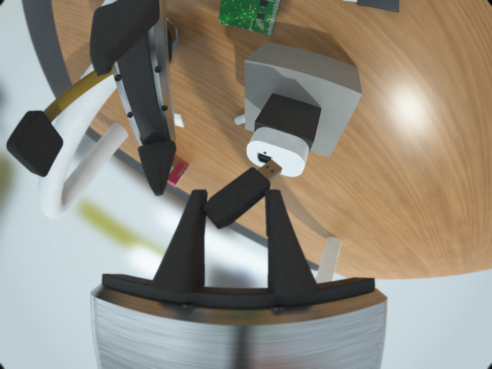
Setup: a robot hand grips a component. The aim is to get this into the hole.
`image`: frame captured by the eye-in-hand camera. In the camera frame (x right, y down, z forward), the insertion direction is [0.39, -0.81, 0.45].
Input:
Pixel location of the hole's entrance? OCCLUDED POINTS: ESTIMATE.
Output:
(264,158)
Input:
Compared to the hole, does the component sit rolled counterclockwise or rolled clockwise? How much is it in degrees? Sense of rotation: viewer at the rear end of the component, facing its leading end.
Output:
Can't tell exactly from this view: probably between 26° clockwise and 6° counterclockwise. A closer look or another angle would help.
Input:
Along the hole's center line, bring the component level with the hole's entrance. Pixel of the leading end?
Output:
(283,148)
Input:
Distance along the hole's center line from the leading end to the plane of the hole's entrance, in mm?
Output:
14.7 mm
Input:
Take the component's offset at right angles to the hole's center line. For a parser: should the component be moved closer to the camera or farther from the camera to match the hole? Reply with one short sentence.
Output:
It should be moved farther from the camera.
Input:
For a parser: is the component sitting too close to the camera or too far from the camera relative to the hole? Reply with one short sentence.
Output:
It is too close to the camera.
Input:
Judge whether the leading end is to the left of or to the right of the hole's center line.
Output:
Right
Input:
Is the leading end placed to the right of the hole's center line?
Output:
Yes
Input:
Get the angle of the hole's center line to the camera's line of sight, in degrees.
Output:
54
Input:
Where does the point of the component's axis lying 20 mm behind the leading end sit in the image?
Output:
(249,188)
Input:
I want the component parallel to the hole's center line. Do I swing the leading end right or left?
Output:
Left
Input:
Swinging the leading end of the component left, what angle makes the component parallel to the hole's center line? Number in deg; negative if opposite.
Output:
25
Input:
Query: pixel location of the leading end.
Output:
(276,167)
